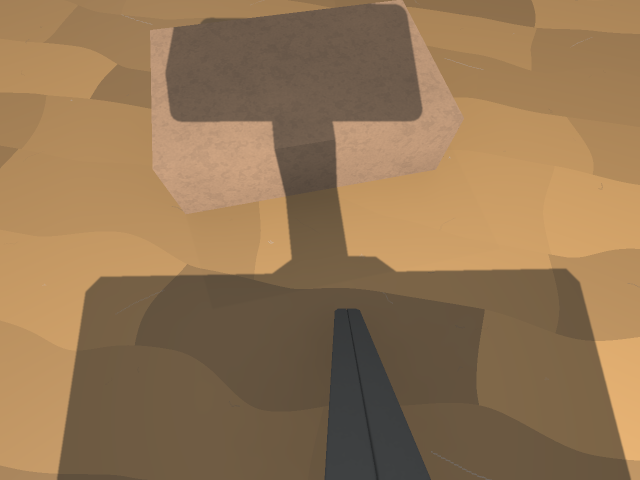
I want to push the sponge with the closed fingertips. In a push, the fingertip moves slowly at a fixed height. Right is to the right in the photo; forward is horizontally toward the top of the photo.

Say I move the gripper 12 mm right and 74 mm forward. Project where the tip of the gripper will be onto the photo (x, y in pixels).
(370, 124)

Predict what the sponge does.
It slides, and turns counterclockwise by about 20° (seen from above).
